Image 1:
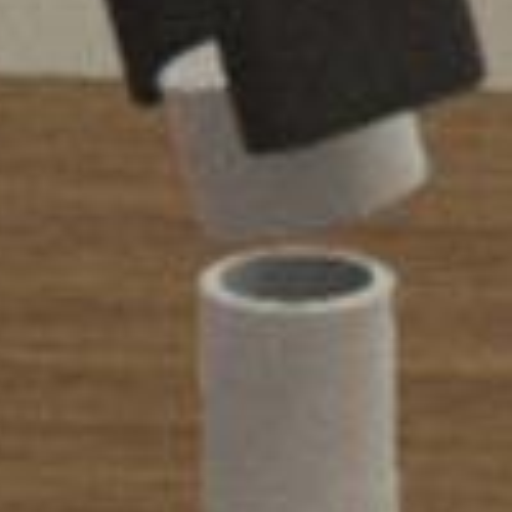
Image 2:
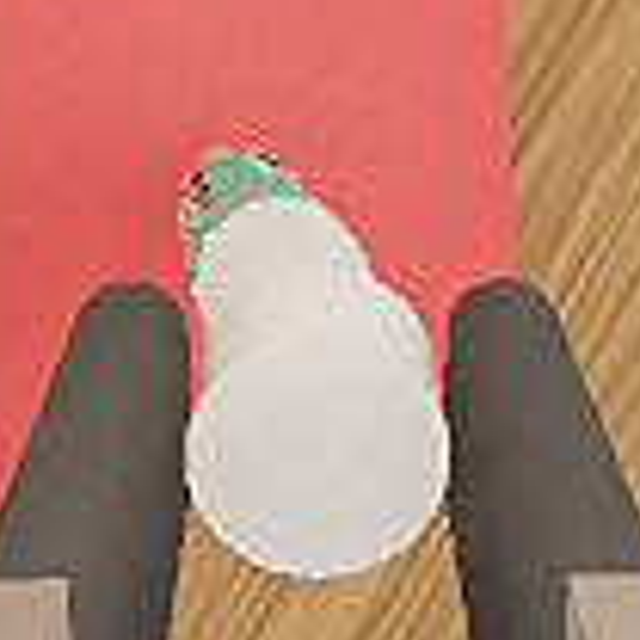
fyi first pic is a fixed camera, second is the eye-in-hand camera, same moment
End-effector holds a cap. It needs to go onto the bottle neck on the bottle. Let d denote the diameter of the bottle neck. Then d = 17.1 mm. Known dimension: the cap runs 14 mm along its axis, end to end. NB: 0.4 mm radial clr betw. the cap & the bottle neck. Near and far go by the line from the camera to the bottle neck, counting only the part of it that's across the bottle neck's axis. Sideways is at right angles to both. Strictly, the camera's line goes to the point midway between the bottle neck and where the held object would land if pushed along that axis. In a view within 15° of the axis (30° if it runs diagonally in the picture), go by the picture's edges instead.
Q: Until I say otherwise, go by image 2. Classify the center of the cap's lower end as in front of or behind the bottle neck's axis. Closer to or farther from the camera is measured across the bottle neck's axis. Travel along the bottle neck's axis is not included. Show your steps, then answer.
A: Image 2: leading end at (317, 376), bottle neck at (339, 390)
Image 1: leading end at (314, 200), bottle neck at (295, 277)
Let g be the gap along the axis, d the offset away from image 2's camera, and s the offset to the right in image 2
s ≈ -1.1 mm
In image 2 it looks -2.0 mm out along the axis: 0.29 g + 0.96 d + 0.01 s = -2.0
In image 1 it looks 6.8 mm out along the axis: 0.95 g - 0.24 d - 0.21 s = 6.8
Solving: g = 5.9 mm, d = -3.9 mm
So: in front
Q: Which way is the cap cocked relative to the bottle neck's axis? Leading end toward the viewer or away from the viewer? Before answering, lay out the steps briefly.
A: Leading end at (317, 376)
10 mm back along its center line: (317, 431)
If it were straight, that would be at (332, 406)
The difference has a component of 14.8 px away from the viewer
At about 12.07 px/mm, that's 14.8 / 12.07 = 1.2 mm
Its tail end leans asin(1.2 / 10) = 7° that way, so its leading end points toward the viewer
So: toward
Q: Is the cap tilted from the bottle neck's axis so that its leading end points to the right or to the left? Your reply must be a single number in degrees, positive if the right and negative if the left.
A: 12
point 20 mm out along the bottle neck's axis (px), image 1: (291, 60)
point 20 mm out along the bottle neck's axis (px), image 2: (375, 456)
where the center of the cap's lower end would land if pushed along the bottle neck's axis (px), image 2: (309, 360)
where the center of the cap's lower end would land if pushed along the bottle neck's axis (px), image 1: (315, 264)
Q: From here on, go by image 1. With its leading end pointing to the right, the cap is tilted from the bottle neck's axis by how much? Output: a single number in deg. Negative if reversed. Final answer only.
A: 13
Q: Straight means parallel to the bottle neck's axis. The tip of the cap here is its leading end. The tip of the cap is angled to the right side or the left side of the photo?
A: It is angled to the right side.
